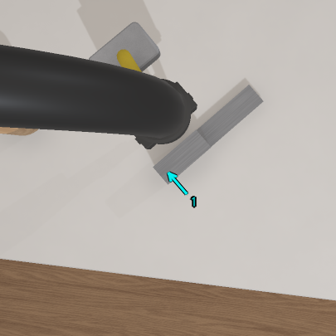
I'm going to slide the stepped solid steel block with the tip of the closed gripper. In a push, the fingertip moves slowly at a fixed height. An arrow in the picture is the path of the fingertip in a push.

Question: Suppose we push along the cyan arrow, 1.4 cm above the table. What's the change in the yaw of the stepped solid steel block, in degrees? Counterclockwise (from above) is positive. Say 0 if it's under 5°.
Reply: -12
